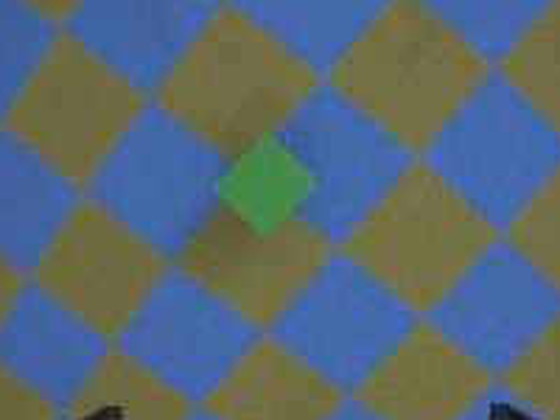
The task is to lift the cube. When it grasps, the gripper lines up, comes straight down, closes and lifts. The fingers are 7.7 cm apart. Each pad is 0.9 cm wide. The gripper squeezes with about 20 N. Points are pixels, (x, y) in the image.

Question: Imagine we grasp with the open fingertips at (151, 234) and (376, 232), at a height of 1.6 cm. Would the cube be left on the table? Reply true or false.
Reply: true
